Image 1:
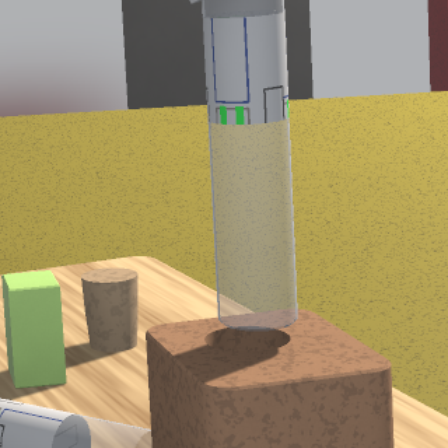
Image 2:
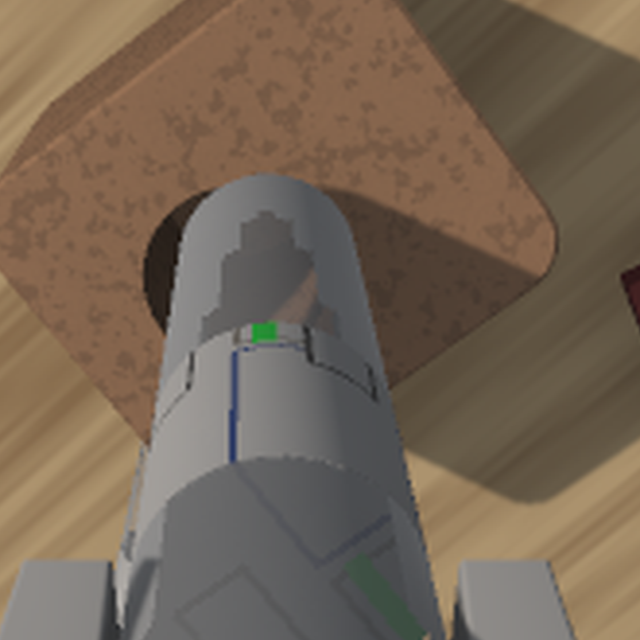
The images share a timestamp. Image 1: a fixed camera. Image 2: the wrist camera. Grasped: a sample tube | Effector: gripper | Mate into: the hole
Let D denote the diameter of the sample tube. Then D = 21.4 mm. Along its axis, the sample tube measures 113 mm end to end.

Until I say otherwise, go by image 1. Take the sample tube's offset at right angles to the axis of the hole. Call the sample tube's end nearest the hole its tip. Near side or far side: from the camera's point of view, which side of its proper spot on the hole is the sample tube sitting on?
Near side

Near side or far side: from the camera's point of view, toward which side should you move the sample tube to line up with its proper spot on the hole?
Far side

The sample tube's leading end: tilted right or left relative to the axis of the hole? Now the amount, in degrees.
0.0°

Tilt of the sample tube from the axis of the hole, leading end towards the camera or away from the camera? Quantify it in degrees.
0.0°
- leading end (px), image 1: [257, 320]
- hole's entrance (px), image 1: [247, 338]
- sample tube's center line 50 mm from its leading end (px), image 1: [249, 141]
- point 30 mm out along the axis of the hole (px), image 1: [242, 233]
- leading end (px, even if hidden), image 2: [267, 258]
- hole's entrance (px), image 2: [236, 277]
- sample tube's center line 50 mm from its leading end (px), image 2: [273, 412]
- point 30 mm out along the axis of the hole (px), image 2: [233, 358]
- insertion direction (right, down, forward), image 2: [-0.02, -0.29, 0.96]
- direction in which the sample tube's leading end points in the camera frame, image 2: [-0.02, -0.29, 0.96]
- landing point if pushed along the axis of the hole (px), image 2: [267, 243]
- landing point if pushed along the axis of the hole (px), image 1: [258, 344]
